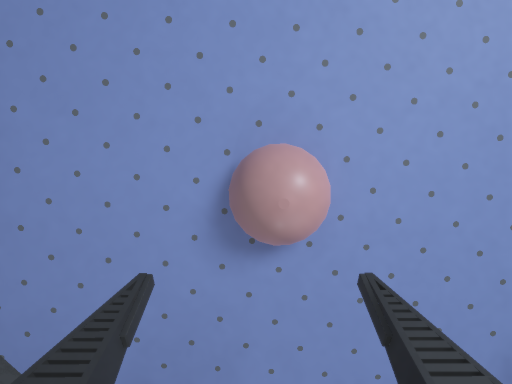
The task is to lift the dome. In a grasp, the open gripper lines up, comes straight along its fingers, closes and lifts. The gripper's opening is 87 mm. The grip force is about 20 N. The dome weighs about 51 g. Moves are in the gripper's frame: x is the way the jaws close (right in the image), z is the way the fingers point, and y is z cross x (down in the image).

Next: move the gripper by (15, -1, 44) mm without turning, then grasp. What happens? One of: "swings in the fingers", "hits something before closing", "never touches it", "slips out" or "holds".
never touches it
